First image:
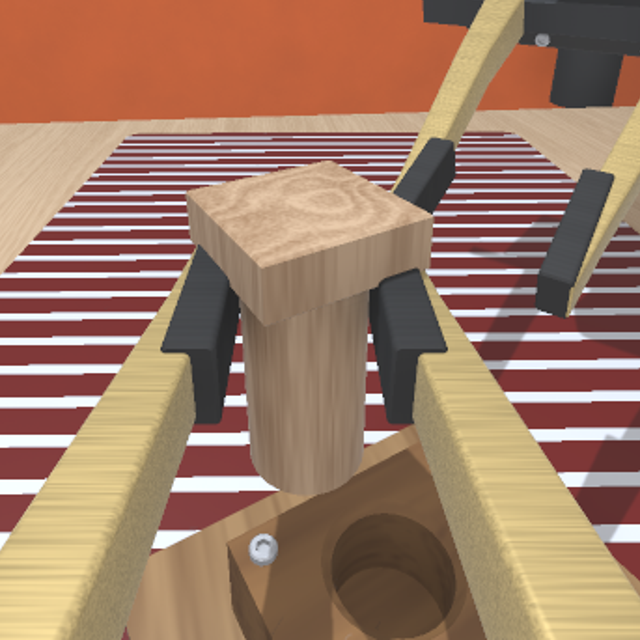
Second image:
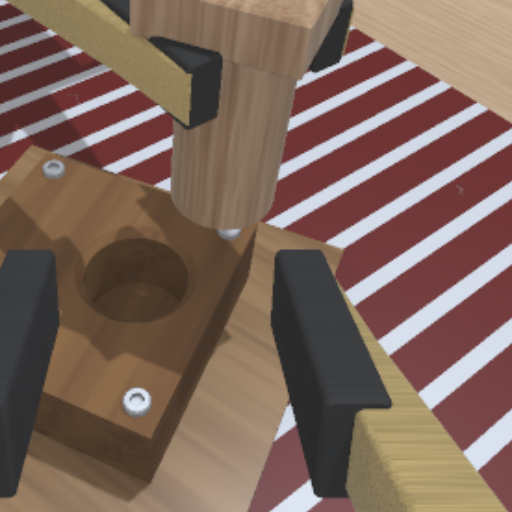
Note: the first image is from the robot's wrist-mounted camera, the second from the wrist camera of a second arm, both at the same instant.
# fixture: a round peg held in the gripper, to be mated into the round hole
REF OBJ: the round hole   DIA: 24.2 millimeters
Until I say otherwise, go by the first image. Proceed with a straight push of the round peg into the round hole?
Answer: No. Move the round peg 18 mm right and 5 mm toward the camera. Then push it straight in.
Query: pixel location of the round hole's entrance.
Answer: (393, 563)
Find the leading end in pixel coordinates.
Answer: (306, 453)
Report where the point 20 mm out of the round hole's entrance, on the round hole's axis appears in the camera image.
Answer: (400, 490)
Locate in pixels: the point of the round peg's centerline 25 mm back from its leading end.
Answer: (305, 348)
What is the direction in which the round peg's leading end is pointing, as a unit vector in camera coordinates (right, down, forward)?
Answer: [0.01, 0.92, 0.39]
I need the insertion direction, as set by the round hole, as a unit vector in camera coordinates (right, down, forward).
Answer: [0.00, 0.92, 0.39]
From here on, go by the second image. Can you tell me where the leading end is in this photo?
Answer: (221, 198)
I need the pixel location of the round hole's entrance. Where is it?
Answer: (136, 271)
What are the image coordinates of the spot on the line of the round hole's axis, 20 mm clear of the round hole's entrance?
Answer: (135, 212)
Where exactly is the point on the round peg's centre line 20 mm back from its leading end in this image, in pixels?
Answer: (230, 125)
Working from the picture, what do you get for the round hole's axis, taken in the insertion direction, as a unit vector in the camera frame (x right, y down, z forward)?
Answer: [-0.02, 0.69, 0.72]
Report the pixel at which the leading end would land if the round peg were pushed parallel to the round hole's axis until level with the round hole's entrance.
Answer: (214, 260)
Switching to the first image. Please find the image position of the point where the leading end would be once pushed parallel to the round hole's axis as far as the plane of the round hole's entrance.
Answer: (306, 526)
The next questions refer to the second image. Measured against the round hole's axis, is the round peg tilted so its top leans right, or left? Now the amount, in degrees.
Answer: Right, 1°
